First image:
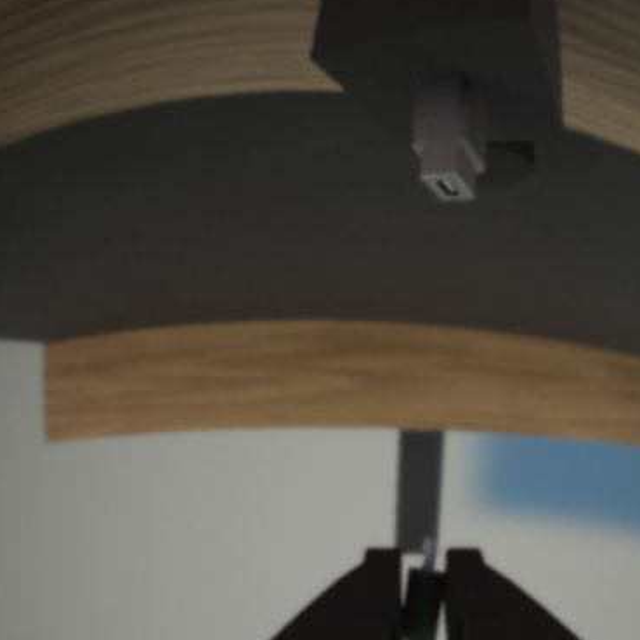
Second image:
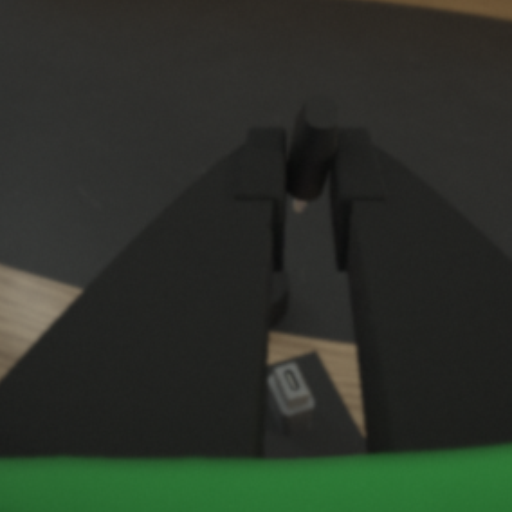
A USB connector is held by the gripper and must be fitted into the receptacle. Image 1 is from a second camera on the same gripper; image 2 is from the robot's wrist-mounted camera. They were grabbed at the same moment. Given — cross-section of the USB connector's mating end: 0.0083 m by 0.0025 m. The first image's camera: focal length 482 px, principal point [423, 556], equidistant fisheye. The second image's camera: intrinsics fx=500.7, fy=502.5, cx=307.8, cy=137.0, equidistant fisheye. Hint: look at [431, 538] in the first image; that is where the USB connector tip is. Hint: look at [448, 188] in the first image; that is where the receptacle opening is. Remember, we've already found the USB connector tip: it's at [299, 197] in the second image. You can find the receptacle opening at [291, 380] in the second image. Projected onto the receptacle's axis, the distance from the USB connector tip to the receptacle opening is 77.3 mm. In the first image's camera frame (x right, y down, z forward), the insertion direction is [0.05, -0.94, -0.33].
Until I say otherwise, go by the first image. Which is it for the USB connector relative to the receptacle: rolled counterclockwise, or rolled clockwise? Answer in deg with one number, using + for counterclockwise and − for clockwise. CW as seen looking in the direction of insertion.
-22
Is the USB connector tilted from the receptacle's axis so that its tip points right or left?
right
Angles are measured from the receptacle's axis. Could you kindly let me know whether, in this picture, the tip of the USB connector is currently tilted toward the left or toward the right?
The tip is tilted toward the right.
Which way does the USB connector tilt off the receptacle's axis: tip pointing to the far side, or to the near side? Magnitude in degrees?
far side, 17°
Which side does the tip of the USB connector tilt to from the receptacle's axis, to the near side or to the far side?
far side
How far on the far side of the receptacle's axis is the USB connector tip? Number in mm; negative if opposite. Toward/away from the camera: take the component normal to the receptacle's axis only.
1.7
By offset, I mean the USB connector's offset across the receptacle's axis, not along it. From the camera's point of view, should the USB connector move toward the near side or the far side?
Toward the near side.
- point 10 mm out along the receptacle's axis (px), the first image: [446, 229]
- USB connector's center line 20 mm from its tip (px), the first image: [418, 626]
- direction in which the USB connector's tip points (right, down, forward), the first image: [0.15, -0.99, -0.05]
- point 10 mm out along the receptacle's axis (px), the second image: [292, 364]
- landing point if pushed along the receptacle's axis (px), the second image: [289, 375]
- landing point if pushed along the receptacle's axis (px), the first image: [450, 191]
